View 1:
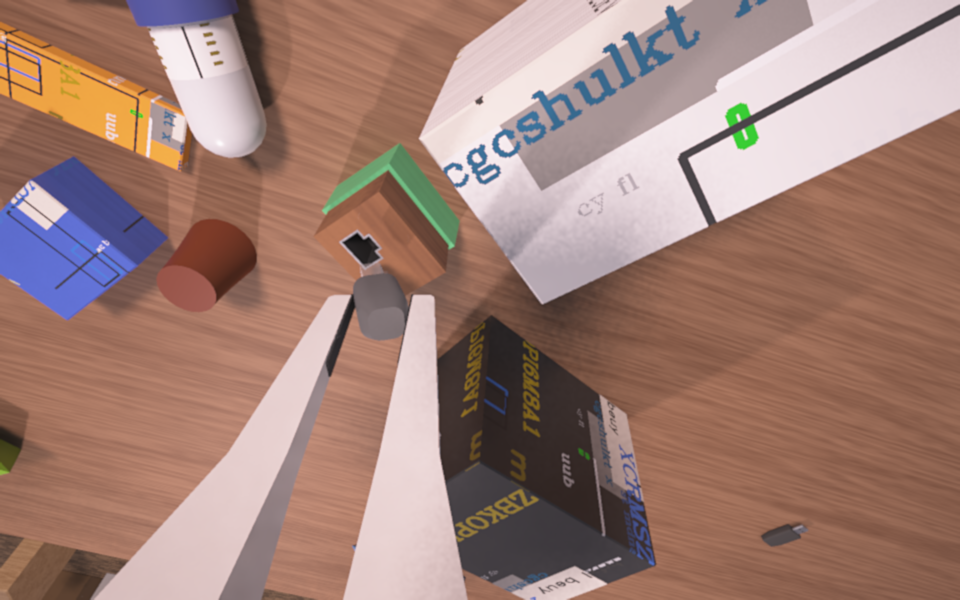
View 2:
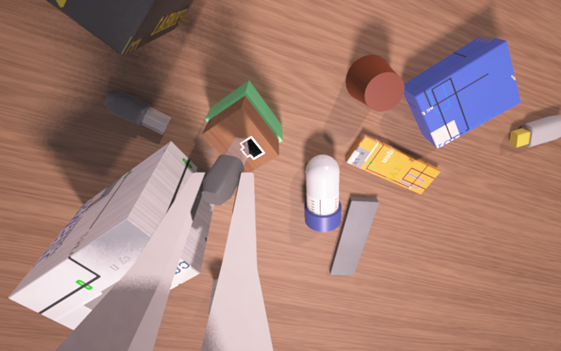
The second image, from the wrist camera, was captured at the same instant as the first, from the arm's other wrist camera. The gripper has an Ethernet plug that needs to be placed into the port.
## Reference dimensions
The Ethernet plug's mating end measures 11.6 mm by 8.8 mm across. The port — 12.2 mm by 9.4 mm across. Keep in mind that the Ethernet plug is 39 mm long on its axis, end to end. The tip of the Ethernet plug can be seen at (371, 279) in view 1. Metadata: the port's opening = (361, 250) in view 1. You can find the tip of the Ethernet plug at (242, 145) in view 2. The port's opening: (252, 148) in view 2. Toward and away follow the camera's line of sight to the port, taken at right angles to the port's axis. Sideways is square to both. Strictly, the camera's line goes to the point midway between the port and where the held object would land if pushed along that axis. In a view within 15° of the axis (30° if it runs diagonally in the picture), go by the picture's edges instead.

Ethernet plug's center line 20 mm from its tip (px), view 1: (378, 300)
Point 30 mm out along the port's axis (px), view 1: (341, 299)
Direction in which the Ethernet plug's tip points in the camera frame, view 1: [-0.30, -0.35, 0.89]
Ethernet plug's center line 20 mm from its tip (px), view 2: (228, 171)
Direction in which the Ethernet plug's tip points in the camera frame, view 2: [0.30, -0.71, 0.64]
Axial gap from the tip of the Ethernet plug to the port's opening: 9 mm
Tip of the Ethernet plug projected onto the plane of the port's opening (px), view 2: (244, 138)
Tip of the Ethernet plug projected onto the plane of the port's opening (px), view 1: (376, 266)
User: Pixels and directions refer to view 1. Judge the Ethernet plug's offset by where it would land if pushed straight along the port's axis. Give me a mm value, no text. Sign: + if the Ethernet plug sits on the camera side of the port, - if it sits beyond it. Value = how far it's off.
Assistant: -4
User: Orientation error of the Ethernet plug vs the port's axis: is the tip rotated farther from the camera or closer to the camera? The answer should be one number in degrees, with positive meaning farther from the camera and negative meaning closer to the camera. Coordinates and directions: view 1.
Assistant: +19
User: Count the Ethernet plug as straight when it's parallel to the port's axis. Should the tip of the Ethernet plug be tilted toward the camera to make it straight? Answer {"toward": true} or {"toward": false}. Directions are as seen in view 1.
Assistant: {"toward": true}
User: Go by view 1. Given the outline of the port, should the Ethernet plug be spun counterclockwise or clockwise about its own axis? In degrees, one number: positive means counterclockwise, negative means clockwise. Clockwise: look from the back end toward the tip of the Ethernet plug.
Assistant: +34
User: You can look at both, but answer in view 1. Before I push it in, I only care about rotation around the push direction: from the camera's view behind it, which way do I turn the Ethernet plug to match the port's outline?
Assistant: Counterclockwise
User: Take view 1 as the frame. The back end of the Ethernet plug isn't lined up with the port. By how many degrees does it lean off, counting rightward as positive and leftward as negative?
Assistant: +11°
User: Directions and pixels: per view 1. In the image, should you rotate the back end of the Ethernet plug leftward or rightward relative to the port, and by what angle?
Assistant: Leftward, 11°
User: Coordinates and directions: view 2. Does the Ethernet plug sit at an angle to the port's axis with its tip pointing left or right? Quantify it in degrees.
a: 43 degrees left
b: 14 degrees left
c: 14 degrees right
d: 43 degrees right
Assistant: c
